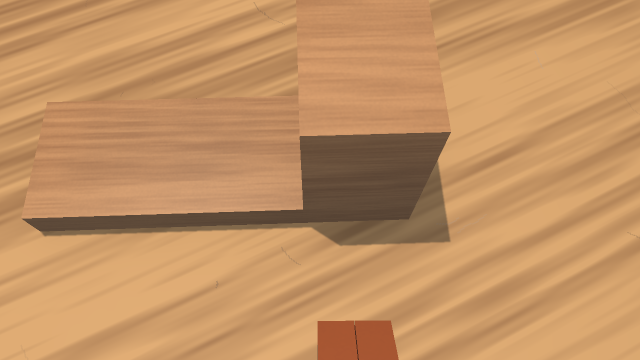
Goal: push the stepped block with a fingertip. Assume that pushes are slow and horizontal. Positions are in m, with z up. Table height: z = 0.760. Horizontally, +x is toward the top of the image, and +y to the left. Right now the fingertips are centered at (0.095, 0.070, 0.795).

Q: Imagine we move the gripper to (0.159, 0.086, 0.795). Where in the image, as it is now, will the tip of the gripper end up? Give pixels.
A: (288, 107)

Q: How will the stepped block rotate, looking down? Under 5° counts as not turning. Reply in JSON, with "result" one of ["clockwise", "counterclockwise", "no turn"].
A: {"result": "no turn"}
